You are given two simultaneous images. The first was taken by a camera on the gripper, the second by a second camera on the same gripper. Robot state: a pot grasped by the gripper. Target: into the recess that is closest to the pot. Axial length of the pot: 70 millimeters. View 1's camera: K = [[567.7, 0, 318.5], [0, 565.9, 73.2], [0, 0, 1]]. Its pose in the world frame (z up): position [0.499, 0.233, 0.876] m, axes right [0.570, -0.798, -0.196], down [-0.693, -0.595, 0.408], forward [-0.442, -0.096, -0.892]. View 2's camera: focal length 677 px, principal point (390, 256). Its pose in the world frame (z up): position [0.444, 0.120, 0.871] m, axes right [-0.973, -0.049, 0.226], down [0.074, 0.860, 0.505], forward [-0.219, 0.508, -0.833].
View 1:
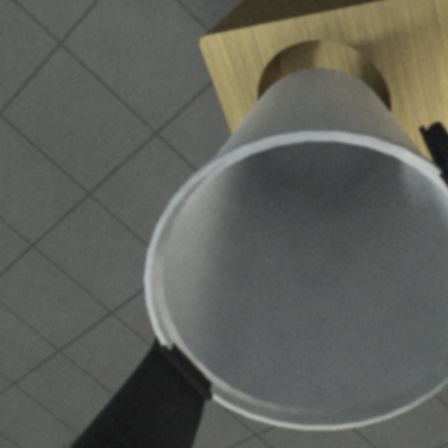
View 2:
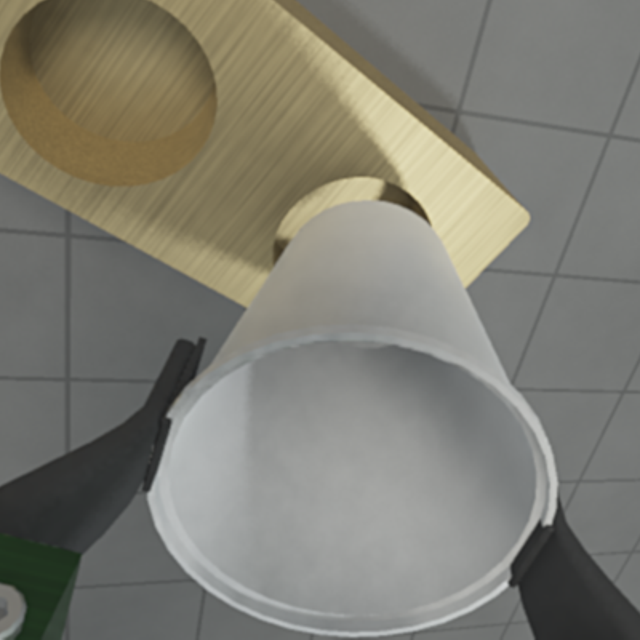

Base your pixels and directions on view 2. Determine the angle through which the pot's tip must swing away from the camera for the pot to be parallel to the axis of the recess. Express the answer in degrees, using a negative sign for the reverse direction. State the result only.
-8.5

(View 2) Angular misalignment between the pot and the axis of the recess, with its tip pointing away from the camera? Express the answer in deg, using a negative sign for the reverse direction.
8.5

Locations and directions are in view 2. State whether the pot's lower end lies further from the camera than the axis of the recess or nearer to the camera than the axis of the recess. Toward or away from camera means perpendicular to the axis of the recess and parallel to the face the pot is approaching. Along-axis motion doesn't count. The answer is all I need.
nearer

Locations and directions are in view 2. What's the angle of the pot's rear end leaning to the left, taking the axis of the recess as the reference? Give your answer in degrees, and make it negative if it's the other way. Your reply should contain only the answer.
11.1

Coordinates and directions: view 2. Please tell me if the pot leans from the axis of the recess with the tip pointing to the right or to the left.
right
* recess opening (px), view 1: (322, 103)
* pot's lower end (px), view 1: (319, 135)
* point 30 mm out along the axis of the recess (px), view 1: (301, 154)
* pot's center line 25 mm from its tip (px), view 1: (319, 174)
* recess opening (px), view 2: (355, 252)
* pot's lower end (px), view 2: (367, 278)
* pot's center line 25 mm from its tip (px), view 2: (363, 336)
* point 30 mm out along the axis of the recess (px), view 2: (379, 320)
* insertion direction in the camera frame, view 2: [-0.23, -0.51, 0.83]
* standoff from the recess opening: 17 mm
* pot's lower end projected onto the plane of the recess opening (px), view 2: (354, 244)
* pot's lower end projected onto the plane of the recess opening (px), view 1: (330, 108)
